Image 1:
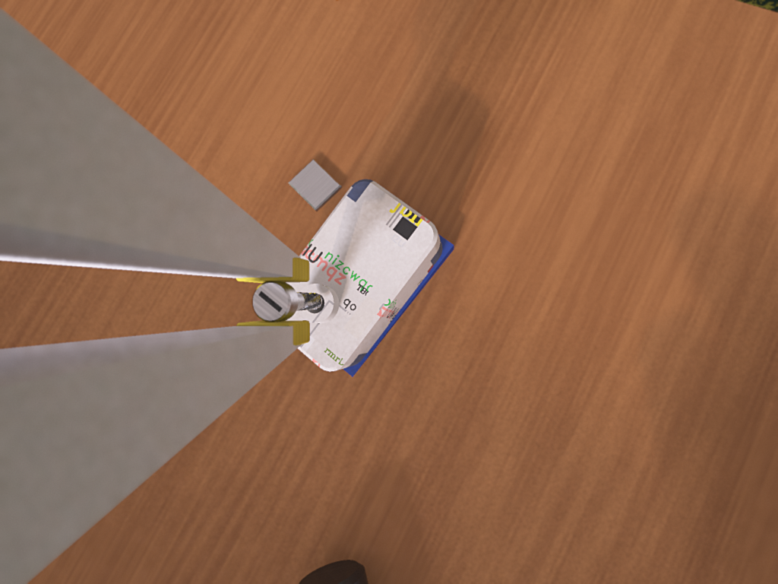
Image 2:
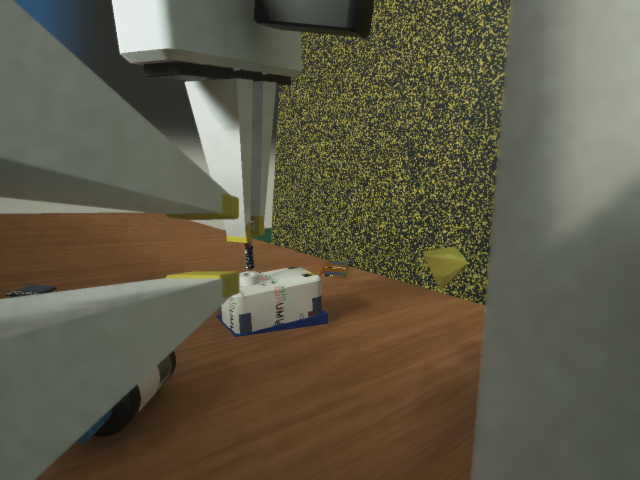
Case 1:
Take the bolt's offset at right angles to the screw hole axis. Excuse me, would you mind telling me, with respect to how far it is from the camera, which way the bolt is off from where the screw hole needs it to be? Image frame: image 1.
Too near the camera
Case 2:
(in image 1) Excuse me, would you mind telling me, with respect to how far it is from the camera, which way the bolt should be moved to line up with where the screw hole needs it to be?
Farther from the camera
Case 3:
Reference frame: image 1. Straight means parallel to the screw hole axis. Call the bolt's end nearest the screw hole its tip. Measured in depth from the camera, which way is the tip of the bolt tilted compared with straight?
Away from the camera
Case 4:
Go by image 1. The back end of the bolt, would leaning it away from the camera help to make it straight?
Yes
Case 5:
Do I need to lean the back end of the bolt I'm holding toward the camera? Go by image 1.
No.
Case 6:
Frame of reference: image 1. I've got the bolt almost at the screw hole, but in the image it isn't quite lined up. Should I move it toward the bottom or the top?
bottom
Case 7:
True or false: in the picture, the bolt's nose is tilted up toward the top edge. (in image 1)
True
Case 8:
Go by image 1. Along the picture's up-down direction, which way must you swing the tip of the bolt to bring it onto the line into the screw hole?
Downward
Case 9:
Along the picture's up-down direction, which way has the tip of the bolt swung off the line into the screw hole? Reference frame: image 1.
Upward
